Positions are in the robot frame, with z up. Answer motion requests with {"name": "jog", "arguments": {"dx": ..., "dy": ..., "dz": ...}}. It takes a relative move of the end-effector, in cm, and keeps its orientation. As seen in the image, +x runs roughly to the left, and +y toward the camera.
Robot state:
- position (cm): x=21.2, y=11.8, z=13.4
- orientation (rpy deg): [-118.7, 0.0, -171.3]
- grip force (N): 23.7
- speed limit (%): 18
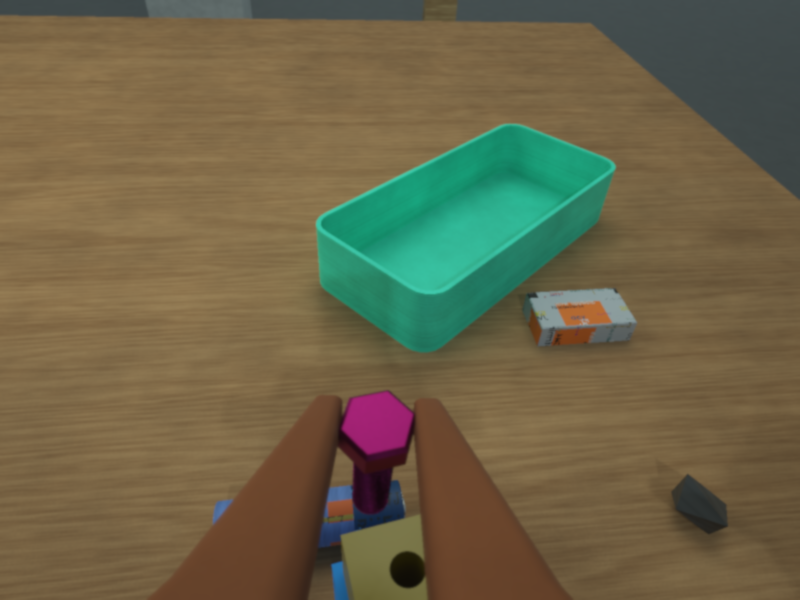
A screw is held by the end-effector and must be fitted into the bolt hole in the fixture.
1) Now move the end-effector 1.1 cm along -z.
{"name": "jog", "arguments": {"dx": 0.0, "dy": 0.0, "dz": -1.1}}

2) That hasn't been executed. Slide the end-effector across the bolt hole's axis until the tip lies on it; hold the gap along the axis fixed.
{"name": "jog", "arguments": {"dx": -1.0, "dy": 0.2, "dz": 0.0}}
